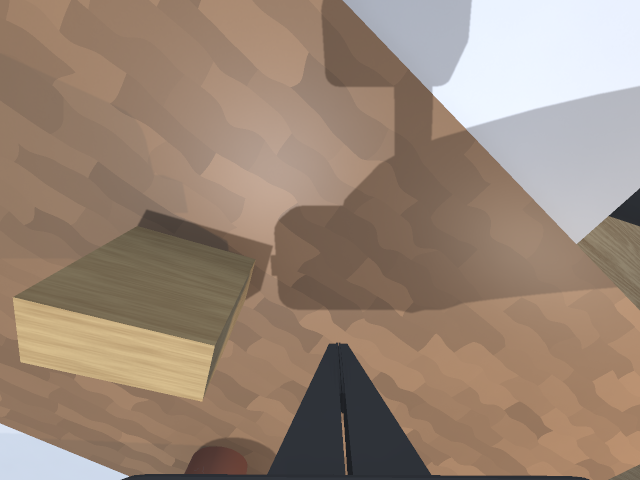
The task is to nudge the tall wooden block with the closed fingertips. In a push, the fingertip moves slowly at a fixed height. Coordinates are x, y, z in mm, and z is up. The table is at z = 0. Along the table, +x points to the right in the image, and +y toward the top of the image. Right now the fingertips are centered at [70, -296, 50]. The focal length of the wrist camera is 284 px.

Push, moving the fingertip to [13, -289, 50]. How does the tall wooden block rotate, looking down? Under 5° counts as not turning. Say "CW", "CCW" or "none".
none

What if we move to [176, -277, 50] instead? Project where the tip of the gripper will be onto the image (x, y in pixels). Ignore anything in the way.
[625, 314]

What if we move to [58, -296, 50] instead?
[307, 351]
